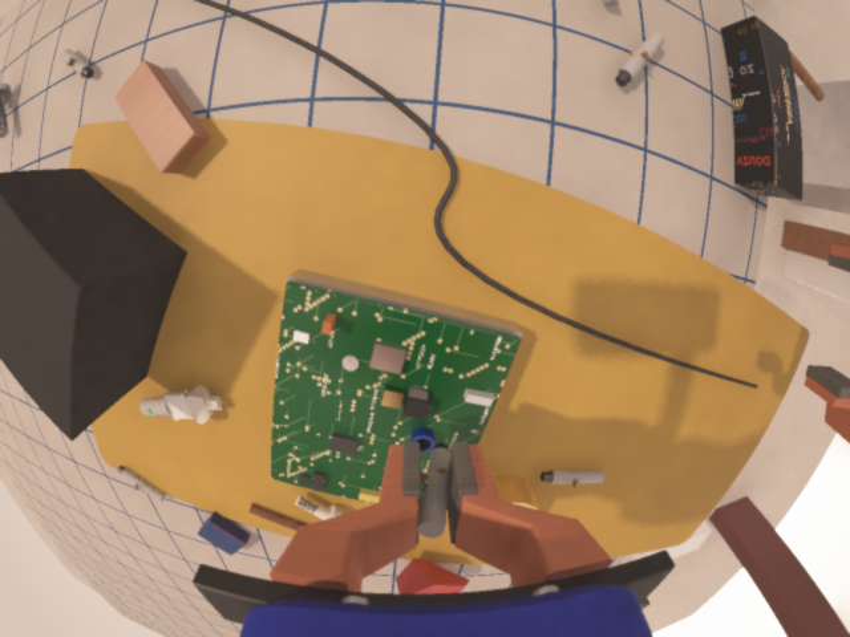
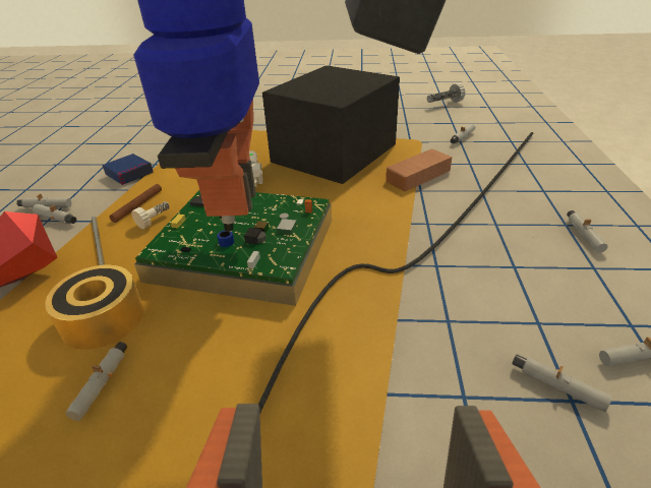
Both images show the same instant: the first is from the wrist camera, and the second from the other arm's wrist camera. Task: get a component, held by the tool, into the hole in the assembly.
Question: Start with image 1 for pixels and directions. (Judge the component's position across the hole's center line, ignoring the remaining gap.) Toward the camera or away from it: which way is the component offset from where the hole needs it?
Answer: Toward
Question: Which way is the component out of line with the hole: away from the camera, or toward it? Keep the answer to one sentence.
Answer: It is out of line toward the camera.
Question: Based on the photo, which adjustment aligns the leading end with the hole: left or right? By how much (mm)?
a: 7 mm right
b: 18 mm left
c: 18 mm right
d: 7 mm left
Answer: d
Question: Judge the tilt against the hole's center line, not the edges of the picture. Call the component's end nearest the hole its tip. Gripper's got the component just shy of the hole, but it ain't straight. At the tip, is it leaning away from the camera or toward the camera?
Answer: Away
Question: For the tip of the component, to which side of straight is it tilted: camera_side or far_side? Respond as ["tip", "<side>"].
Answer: ["tip", "far_side"]
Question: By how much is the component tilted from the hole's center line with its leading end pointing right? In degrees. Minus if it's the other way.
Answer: 8
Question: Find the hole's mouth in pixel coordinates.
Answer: (422, 445)
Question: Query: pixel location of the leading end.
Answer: (441, 448)
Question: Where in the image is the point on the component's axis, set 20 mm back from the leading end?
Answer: (436, 485)
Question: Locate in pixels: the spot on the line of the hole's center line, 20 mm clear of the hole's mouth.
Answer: (424, 483)
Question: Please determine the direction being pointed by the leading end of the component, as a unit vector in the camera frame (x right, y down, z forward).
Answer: [0.14, -0.24, 0.96]
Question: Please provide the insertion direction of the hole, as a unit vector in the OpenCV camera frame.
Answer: [-0.01, -0.33, 0.94]
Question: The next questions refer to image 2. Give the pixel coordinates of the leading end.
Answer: (228, 229)
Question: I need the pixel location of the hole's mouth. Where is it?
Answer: (224, 234)
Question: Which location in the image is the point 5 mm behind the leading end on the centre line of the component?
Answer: (228, 220)
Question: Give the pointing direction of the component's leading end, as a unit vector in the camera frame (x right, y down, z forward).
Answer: [-0.05, 0.88, 0.46]
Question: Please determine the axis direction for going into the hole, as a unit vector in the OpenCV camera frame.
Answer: [0.03, 0.81, 0.59]
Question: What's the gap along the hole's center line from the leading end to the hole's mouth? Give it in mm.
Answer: 7 mm
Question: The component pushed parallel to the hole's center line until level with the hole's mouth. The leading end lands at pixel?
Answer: (231, 240)
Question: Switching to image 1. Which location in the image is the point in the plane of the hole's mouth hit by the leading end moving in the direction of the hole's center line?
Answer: (439, 435)
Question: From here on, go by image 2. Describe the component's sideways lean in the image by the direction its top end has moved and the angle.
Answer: Right, 7°
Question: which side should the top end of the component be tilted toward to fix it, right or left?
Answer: left
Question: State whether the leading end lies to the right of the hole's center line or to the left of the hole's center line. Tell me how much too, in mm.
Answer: Right, 3 mm
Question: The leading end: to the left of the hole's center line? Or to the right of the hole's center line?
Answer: Right
